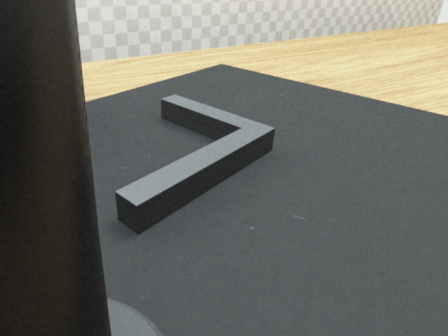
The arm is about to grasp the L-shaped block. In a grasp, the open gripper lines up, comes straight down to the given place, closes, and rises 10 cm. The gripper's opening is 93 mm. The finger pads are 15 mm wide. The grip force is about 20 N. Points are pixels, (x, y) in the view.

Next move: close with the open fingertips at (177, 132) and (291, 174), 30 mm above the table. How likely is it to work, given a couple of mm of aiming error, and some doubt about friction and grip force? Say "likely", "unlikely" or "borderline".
unlikely
